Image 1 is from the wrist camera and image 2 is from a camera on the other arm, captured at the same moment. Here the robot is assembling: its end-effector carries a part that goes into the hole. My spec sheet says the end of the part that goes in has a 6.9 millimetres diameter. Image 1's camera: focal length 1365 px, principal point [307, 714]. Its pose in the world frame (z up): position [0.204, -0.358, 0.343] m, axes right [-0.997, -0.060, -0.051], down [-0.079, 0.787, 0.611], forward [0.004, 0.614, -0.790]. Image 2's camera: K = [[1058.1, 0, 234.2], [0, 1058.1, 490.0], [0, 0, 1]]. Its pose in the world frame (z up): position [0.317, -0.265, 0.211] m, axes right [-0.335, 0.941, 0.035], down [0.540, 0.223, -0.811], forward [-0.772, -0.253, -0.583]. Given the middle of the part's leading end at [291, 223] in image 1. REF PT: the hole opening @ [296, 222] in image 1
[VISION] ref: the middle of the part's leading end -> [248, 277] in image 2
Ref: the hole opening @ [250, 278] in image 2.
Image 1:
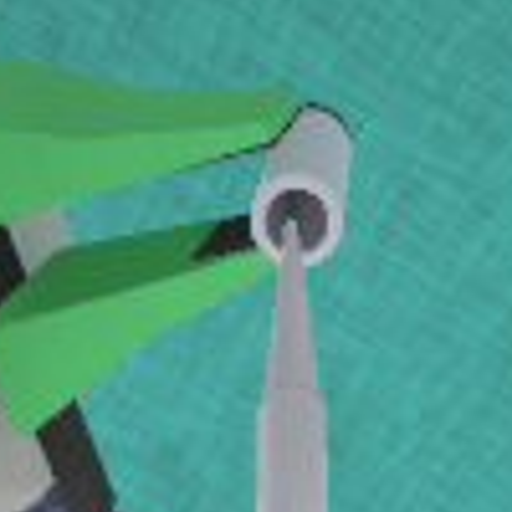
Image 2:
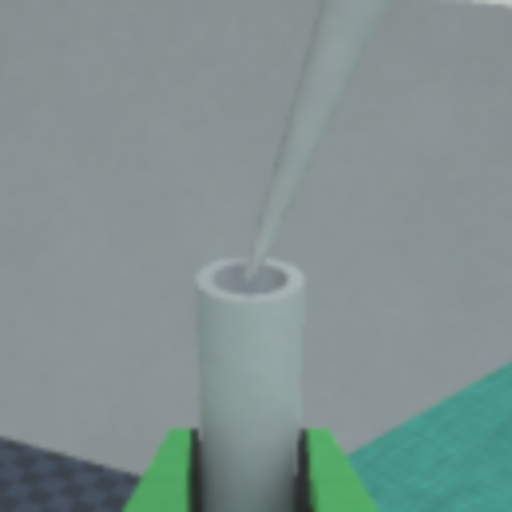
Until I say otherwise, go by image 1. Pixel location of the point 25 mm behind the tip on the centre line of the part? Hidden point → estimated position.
[291, 347]

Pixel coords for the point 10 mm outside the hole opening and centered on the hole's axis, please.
[291, 245]

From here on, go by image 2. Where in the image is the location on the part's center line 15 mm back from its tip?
[296, 151]

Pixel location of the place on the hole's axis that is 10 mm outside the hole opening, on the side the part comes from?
[250, 191]

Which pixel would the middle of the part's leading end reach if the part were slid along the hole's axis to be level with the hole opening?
[248, 281]

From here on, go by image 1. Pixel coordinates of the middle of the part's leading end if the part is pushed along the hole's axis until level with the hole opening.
[291, 222]

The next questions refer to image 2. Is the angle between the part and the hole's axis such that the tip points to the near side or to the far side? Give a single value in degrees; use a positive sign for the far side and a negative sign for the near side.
1

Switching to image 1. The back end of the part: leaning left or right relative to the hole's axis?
Right

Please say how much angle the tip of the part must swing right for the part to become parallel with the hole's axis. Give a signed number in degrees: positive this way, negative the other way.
8
